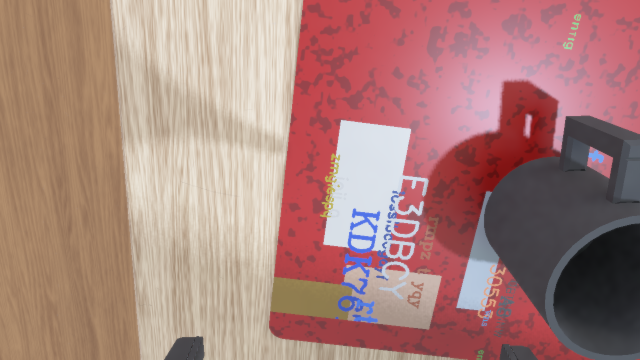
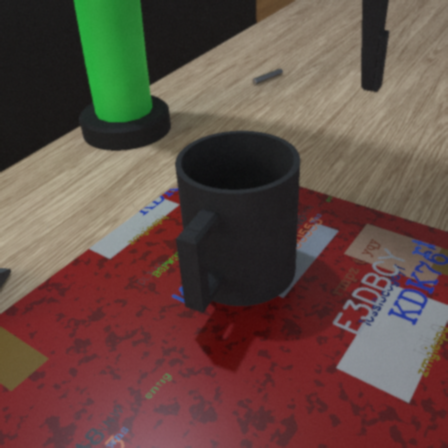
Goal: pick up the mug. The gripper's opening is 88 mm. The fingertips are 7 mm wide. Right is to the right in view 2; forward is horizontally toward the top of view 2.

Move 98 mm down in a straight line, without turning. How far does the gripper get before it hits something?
All the way
